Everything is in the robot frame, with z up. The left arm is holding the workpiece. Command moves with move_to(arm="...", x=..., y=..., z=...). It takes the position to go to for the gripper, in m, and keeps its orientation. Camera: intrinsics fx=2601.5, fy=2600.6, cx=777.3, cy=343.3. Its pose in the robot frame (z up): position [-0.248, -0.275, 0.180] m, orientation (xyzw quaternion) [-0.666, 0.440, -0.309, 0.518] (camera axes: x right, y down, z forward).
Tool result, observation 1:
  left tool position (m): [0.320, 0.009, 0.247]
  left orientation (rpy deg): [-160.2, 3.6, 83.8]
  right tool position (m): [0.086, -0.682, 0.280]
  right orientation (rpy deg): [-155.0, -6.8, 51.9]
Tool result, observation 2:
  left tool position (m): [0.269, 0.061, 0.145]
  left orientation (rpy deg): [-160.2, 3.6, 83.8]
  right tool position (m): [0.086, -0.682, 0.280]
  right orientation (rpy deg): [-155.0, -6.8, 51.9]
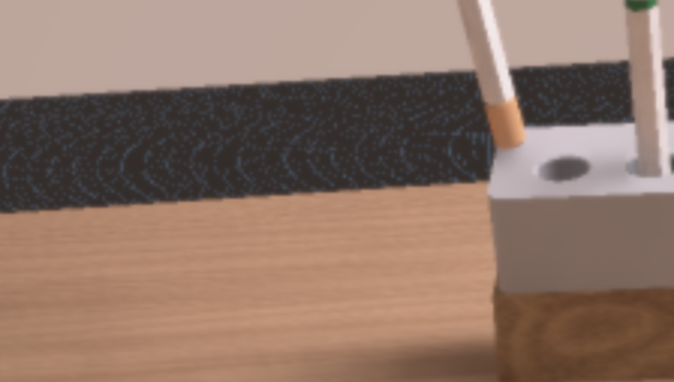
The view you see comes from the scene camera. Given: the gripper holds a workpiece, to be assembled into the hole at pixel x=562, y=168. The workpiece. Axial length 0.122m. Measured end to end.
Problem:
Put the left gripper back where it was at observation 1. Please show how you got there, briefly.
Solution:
Now at [0.269, 0.061, 0.145]
Move by [0.051, -0.052, 0.102]
x: 0.269 + 0.051 = 0.320
y: 0.061 - 0.052 = 0.009
z: 0.145 + 0.102 = 0.247
So: move_to(arm="left", x=0.320, y=0.009, z=0.247)

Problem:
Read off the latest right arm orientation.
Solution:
[-155.0, -6.8, 51.9]

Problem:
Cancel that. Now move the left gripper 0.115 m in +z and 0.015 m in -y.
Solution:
move_to(arm="left", x=0.269, y=0.046, z=0.260)
